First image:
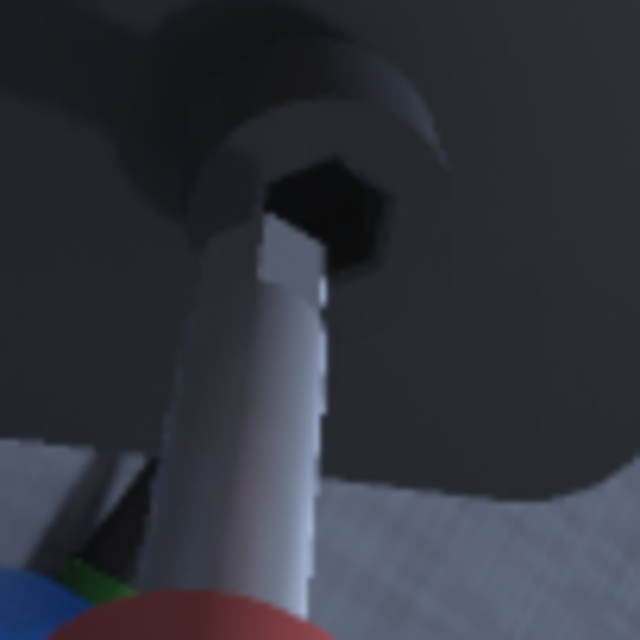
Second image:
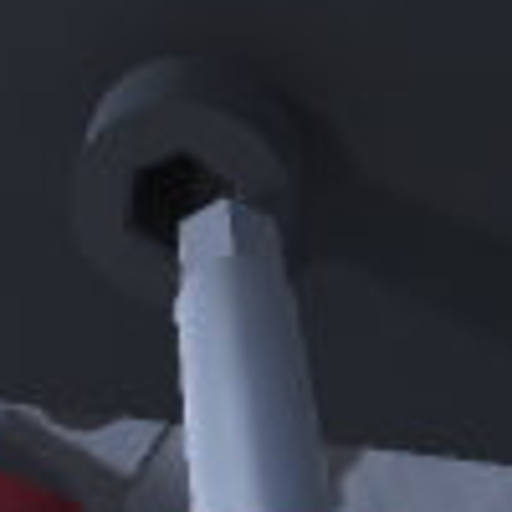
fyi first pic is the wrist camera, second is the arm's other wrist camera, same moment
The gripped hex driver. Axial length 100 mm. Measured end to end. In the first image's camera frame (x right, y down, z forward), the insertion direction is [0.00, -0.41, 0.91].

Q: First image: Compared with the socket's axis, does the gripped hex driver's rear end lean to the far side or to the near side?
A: Near side

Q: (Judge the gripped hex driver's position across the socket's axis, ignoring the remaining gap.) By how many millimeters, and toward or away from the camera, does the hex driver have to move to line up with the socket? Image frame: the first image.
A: 1 mm away from the camera.

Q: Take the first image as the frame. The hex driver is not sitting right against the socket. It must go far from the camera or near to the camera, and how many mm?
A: Far from the camera, by 1 mm.

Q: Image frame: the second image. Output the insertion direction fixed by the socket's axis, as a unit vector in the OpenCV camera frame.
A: [0.00, -0.41, 0.91]

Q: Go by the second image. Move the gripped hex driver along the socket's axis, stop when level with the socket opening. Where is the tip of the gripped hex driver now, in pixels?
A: [234, 207]

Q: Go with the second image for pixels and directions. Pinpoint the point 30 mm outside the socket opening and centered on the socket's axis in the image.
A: [132, 401]

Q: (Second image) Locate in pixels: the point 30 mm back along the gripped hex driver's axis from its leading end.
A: [256, 461]

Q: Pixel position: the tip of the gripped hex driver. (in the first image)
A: [264, 270]

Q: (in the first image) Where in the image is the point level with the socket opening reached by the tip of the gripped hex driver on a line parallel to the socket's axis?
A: [256, 224]

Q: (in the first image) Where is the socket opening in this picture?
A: [321, 224]

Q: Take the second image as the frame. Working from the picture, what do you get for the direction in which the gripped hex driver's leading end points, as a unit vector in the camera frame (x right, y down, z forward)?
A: [-0.13, -0.43, 0.90]

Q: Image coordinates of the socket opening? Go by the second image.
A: [180, 207]

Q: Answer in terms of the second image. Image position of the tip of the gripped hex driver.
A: [227, 244]

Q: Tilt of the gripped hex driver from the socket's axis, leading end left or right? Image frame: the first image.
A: Right

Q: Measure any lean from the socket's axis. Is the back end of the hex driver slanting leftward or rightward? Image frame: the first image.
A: It slants leftward.

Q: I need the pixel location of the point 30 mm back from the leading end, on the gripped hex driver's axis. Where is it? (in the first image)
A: [230, 525]

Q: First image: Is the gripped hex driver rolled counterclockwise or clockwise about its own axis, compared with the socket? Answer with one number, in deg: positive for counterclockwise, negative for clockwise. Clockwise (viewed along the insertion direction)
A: 8

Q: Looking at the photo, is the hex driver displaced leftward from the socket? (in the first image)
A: Yes

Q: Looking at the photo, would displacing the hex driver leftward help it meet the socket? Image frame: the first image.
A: No

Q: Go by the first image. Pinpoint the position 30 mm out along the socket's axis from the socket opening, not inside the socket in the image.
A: [379, 470]
